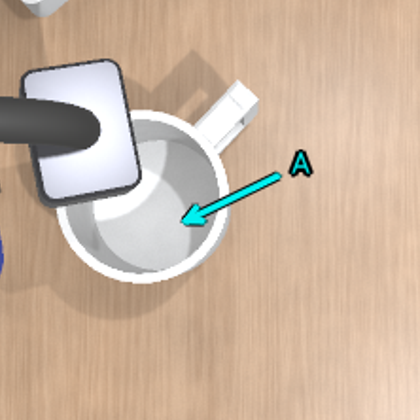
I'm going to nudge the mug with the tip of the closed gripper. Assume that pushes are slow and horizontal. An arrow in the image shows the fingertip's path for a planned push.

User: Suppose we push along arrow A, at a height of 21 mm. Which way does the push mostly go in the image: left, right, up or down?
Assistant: left

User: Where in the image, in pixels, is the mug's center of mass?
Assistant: [162, 191]

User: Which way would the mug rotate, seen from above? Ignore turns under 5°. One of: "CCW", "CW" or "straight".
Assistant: CW
